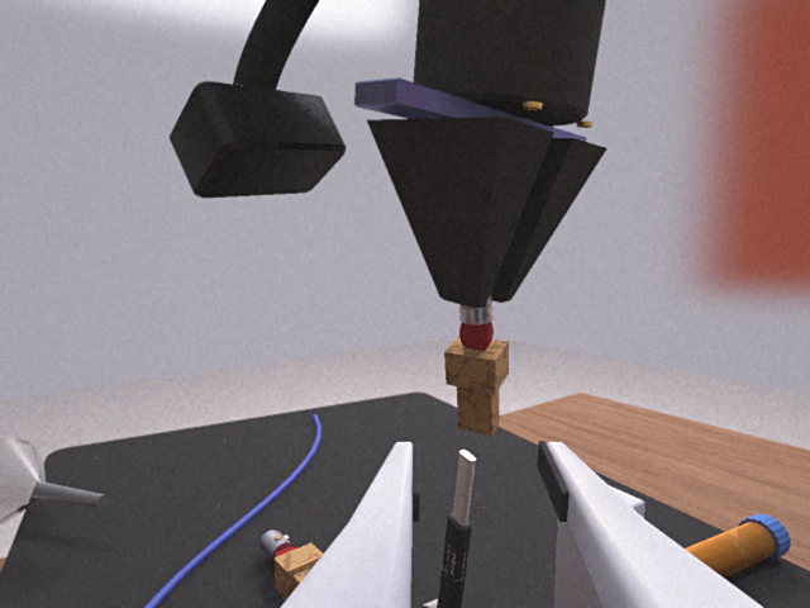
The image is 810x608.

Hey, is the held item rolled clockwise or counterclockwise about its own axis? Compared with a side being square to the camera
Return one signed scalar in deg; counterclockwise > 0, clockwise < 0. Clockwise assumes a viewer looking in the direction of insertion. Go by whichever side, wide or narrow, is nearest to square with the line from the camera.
-21
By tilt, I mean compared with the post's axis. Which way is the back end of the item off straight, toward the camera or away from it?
Toward the camera, by 10°.
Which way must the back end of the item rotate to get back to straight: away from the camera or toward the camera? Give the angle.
Away from the camera, 10°
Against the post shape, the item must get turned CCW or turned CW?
CW
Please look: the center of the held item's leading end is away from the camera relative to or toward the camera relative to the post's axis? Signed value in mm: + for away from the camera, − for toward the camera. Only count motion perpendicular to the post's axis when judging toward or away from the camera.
3.0
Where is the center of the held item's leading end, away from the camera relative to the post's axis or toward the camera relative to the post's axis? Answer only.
away
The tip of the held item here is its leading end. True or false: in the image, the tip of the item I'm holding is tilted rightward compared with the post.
True
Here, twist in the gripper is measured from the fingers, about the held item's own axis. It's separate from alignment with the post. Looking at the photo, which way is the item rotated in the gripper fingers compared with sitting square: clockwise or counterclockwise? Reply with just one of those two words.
counterclockwise
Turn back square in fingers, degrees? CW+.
+15°
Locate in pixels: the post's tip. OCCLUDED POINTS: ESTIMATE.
(467, 455)
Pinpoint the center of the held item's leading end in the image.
(478, 425)
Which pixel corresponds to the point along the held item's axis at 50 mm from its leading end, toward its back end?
(475, 310)
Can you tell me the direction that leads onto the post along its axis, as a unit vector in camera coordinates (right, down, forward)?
[-0.08, 0.96, 0.26]
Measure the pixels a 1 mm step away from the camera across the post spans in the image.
1.3
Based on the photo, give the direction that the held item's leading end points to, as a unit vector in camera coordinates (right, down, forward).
[0.07, 0.91, 0.40]
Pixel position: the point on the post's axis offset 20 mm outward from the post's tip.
(473, 409)
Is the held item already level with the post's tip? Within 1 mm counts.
no
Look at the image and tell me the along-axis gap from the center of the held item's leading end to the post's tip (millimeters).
12.0 mm
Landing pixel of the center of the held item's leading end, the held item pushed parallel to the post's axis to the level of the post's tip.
(475, 452)
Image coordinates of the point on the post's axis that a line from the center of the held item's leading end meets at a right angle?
(471, 428)
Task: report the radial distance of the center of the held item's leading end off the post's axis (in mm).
4.1 mm
